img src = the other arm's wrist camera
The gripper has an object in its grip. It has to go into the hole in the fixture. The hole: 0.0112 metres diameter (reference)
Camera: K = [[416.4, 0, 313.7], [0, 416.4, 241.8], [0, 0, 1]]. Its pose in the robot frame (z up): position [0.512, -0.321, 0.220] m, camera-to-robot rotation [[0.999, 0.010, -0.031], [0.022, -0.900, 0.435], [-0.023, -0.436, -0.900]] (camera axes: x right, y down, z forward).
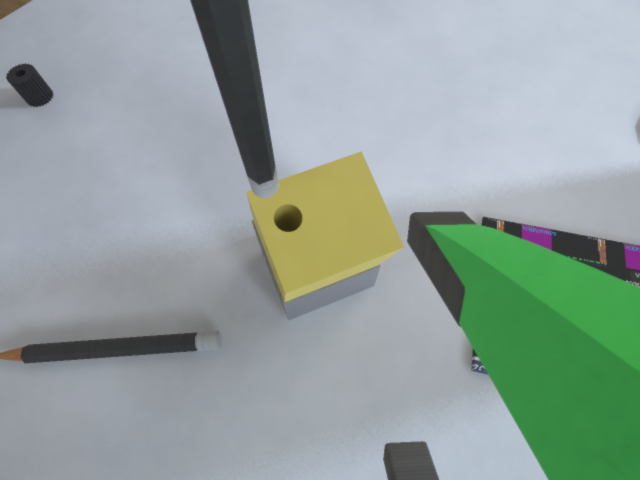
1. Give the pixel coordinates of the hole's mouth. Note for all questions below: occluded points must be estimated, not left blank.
(288, 218)
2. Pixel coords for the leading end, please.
(265, 186)
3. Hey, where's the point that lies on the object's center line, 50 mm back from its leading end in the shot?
(243, 98)
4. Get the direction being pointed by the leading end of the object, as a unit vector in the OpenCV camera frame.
[-0.01, 0.28, 0.96]
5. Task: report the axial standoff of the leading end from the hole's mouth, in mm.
16.6 mm
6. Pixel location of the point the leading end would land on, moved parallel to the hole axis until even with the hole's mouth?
(266, 200)
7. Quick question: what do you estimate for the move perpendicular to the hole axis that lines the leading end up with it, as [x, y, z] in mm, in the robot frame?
[8.4, -6.2, -2.4]
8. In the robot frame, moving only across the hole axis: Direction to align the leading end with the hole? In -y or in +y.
-y
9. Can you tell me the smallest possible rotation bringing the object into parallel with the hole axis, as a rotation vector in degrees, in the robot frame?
[4, 4, 0]
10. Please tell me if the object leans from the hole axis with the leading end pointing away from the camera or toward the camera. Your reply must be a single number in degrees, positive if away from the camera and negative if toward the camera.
-5
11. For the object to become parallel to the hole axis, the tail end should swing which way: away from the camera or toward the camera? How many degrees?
toward, 5°
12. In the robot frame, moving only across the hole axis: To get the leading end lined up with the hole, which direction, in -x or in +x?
+x
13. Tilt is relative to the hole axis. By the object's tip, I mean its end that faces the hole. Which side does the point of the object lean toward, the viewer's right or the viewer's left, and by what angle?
The viewer's right, 3°
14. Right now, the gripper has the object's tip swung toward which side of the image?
Right
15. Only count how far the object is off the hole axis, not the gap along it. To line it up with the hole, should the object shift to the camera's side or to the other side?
the camera's side
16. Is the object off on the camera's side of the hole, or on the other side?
the other side
